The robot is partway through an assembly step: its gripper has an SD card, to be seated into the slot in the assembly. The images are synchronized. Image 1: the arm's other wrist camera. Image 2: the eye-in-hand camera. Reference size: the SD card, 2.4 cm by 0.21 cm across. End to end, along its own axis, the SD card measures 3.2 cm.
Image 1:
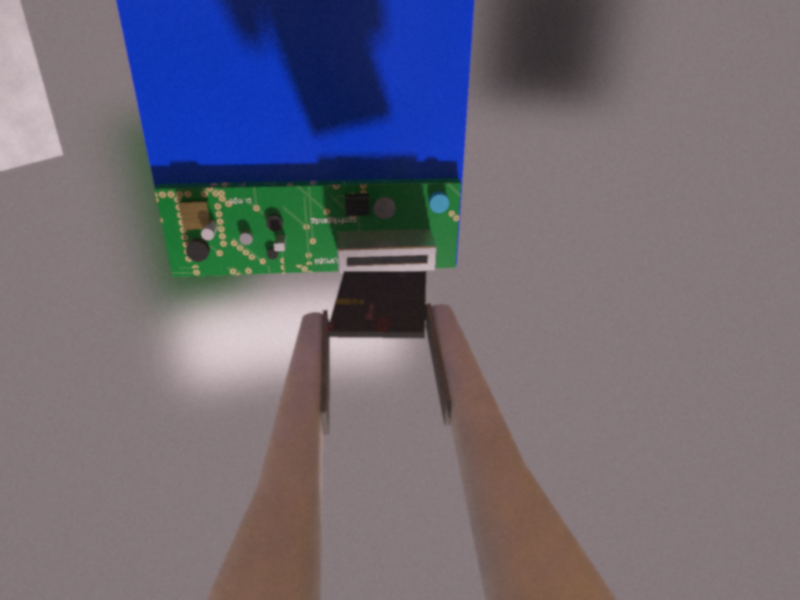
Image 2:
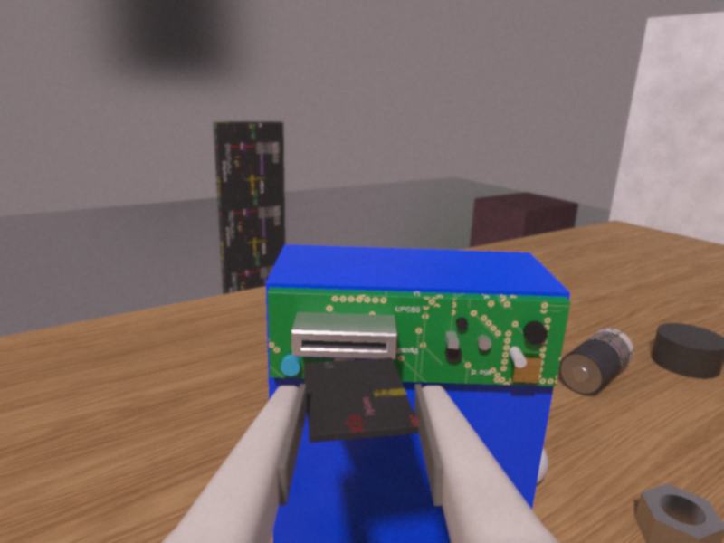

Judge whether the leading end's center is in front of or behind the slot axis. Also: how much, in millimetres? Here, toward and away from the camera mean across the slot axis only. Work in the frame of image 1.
in front, 1 mm

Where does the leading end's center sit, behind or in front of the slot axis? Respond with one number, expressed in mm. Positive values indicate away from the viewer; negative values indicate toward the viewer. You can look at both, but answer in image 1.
-1

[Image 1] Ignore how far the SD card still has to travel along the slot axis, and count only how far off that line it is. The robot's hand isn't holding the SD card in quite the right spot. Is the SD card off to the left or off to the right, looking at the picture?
It's off to the left.

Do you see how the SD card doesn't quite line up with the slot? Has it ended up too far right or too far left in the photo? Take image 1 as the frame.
It's ended up too far left.

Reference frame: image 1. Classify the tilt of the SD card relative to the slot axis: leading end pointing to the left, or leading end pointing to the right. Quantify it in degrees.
right, 8°

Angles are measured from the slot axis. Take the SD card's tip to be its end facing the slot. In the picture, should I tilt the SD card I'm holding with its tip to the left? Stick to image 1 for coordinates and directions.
Yes
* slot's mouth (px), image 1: (387, 260)
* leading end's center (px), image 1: (385, 273)
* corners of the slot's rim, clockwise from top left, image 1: (346, 257), (427, 255), (427, 263), (347, 265)
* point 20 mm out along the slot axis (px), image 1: (392, 292)
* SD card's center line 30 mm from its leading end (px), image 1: (376, 330)
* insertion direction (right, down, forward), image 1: [-0.09, -0.50, 0.86]
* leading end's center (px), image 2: (347, 363)
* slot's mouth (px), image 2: (344, 345)
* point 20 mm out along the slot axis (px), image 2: (341, 382)
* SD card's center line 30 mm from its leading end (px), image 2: (363, 429)
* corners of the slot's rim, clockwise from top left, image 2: (301, 340), (387, 342), (386, 351), (301, 348)
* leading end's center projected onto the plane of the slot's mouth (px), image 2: (348, 347)
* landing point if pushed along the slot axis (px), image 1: (382, 259)
